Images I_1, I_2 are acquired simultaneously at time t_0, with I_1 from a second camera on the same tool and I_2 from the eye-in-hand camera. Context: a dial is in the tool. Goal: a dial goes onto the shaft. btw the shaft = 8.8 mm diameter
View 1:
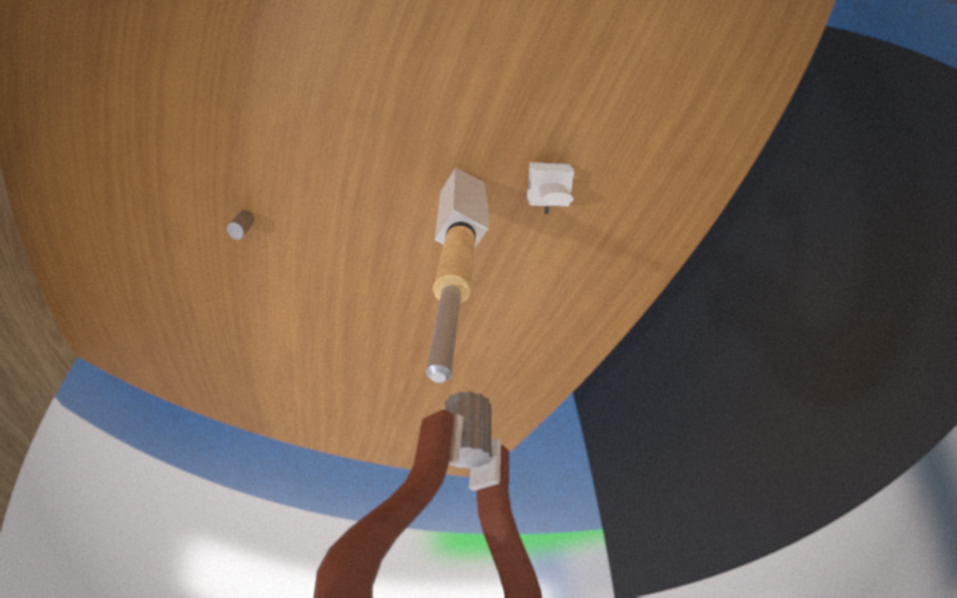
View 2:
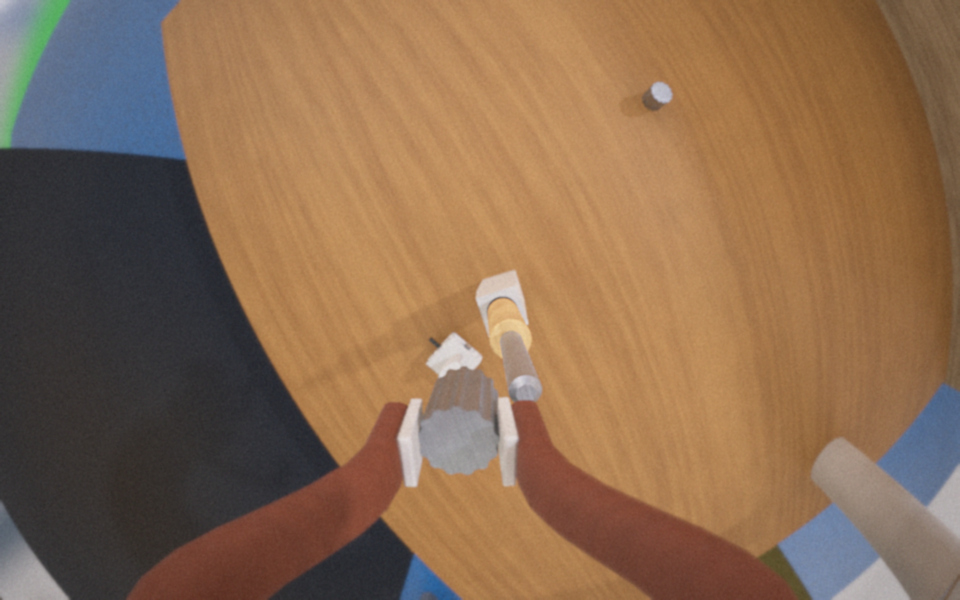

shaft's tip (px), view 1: [438, 377]
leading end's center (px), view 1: [467, 404]
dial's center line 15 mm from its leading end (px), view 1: [466, 441]
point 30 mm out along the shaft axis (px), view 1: [426, 457]
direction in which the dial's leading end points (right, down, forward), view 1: [0.01, -0.63, 0.77]
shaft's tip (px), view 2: [526, 393]
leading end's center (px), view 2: [465, 396]
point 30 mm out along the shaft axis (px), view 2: [545, 462]
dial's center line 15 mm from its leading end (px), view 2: [460, 427]
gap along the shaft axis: 2 mm
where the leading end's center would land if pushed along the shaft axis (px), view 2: [465, 392]
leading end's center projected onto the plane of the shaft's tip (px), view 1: [468, 399]
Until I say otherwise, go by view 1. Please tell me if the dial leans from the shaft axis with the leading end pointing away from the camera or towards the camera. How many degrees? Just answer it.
1° towards
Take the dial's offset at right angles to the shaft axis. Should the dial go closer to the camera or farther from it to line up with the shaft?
Closer
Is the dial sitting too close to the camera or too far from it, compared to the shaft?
Too far
